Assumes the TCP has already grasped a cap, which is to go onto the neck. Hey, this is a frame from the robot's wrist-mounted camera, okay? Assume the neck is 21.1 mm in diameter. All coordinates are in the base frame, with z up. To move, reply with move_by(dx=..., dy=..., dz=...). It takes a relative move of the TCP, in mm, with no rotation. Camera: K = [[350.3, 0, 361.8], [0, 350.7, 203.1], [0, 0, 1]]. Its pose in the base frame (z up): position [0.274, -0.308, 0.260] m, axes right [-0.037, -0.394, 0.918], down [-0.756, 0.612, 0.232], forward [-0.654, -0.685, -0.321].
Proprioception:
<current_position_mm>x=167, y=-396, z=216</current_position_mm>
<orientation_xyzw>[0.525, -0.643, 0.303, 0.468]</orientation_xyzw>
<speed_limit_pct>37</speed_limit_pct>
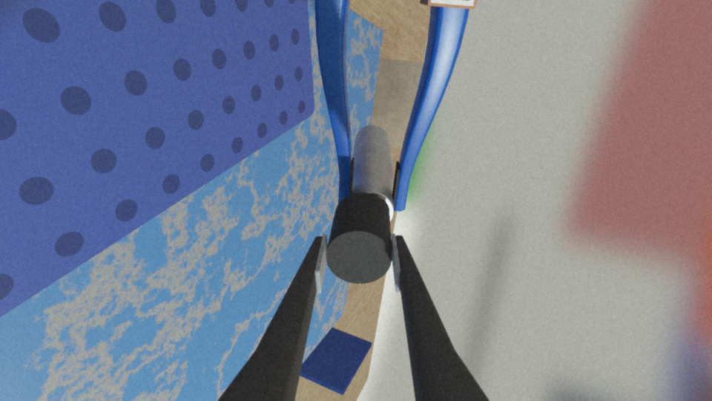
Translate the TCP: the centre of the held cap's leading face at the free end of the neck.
move_by(dx=-1, dy=-5, dz=3)
